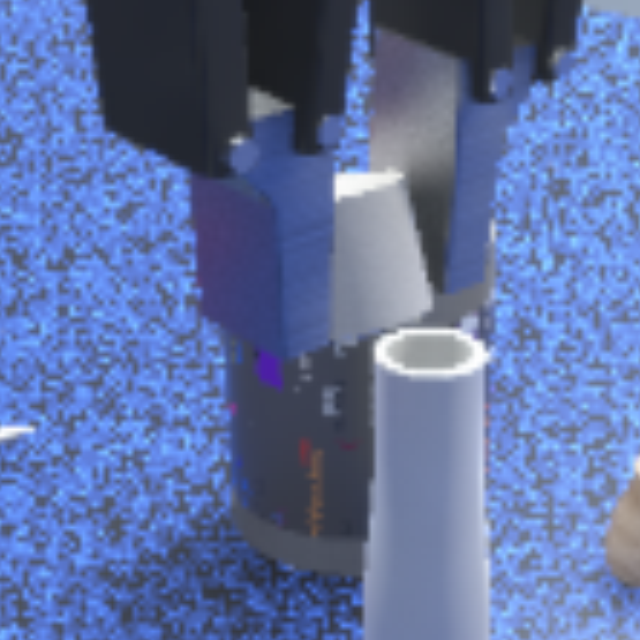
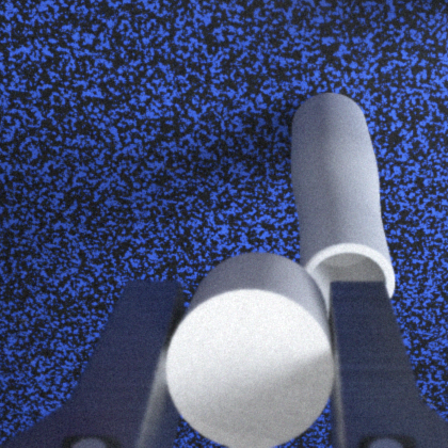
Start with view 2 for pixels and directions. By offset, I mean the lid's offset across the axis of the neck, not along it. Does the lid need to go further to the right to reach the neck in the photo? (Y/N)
Y

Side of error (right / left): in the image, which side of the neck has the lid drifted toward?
Left

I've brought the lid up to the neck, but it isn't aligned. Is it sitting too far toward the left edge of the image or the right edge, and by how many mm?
The left edge, 17 mm

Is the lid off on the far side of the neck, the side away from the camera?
No

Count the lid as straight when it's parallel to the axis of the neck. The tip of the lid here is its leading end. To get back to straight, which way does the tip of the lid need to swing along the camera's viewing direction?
Toward the camera
